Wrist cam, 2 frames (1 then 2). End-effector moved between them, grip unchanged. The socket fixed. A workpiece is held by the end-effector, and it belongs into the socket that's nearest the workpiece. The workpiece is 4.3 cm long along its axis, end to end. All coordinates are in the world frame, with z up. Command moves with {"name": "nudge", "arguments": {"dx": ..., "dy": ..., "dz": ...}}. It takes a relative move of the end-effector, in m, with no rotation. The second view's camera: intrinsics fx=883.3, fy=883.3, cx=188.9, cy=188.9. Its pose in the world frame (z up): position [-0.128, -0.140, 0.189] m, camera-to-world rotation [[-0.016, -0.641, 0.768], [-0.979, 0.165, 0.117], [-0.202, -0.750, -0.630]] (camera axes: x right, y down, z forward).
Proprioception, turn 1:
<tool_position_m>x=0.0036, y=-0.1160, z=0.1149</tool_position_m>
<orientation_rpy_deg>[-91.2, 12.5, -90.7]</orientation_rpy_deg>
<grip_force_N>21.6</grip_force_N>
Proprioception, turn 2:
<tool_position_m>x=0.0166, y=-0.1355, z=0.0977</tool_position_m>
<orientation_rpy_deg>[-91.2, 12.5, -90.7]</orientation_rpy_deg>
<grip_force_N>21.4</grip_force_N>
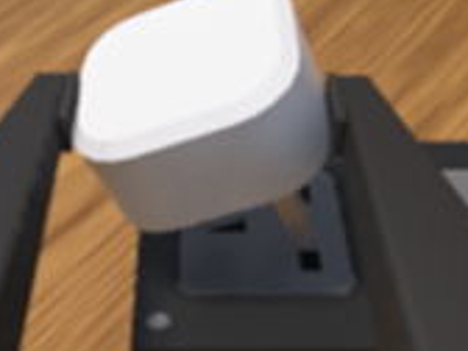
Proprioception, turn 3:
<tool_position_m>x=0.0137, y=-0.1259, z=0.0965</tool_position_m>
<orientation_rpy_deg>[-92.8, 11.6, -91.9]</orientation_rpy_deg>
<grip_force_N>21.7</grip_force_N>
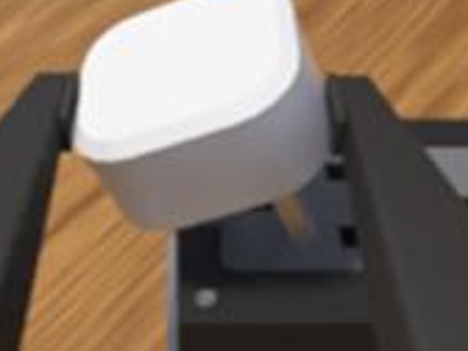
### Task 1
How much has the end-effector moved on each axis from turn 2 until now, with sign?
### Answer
x=-0.0029, y=0.0096, z=-0.0012
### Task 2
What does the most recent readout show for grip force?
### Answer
21.7 N
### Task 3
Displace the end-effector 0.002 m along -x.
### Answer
{"name": "nudge", "arguments": {"dx": -0.0020, "dy": 0.0000, "dz": 0.0000}}
